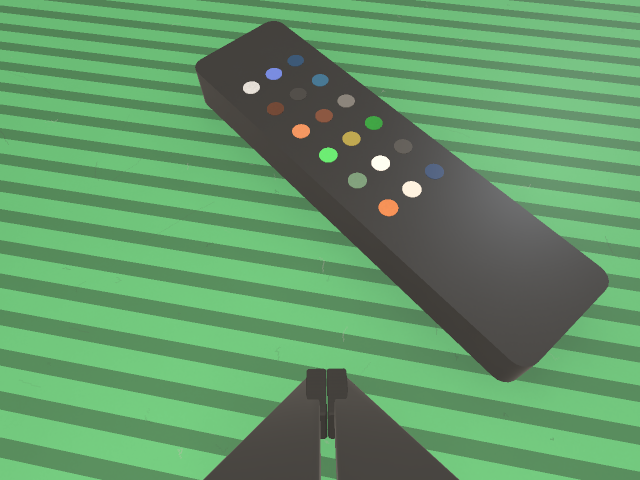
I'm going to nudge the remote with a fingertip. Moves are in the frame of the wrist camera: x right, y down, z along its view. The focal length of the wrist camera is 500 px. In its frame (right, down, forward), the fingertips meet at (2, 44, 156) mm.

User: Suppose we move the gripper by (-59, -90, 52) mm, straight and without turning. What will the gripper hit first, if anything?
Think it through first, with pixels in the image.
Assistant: Path of the gripper's tip: (326, 379) to (183, 128)
Height above the table: 11 mm to 11 mm
Nothing is in the way.
Answer: Nothing
